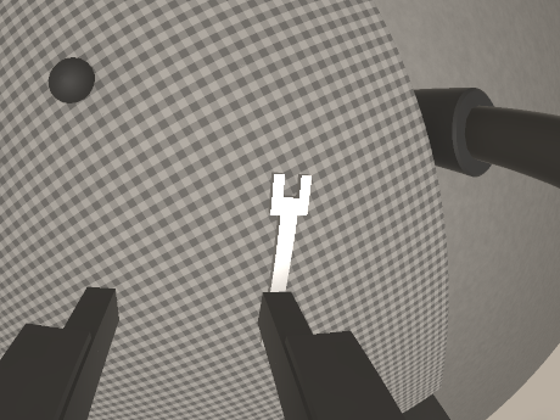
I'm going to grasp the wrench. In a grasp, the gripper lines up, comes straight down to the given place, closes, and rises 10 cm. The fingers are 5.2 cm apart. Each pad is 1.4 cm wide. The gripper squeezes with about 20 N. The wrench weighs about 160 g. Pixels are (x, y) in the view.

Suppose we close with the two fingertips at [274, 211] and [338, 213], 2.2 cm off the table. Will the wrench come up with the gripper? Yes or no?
No
